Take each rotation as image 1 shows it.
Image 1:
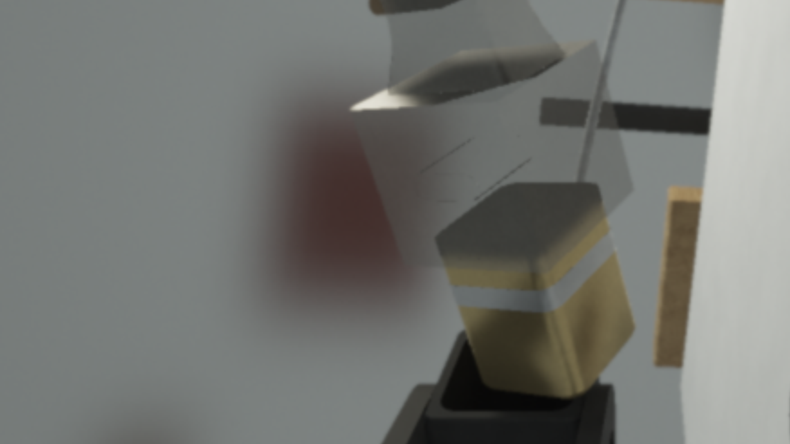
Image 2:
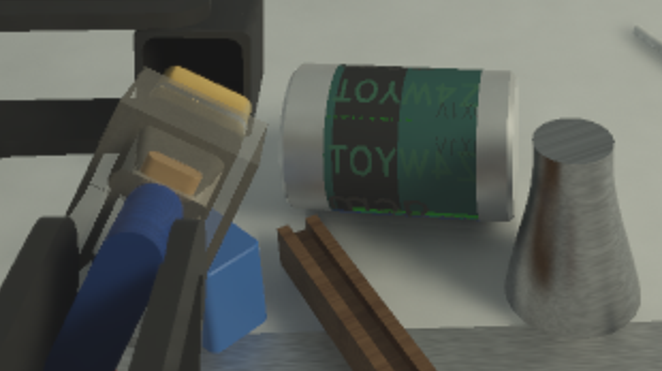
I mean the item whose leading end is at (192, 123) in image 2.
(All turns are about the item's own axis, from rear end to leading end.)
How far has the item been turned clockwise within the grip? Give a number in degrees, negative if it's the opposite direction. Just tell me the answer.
25

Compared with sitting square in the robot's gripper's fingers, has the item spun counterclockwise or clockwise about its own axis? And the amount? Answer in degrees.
Clockwise, 25°
